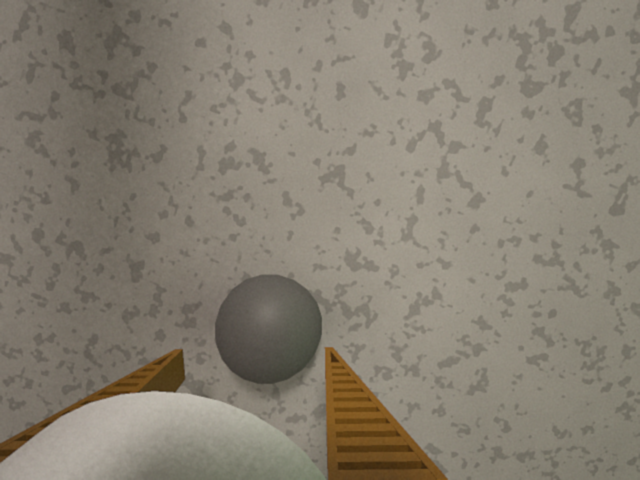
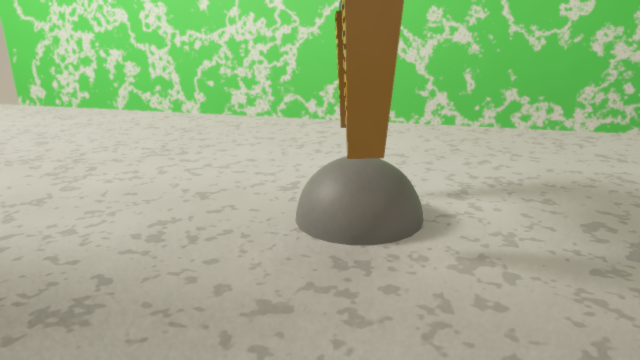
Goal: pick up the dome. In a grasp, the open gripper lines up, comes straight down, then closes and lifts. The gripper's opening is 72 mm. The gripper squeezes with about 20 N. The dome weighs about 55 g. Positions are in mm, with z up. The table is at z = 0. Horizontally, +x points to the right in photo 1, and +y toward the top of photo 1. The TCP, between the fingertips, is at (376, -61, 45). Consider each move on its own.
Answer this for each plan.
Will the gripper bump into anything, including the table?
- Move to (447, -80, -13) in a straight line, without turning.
Yes.
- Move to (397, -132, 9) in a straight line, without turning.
No.
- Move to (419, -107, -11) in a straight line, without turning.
Yes.
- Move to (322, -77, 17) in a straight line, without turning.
Yes.
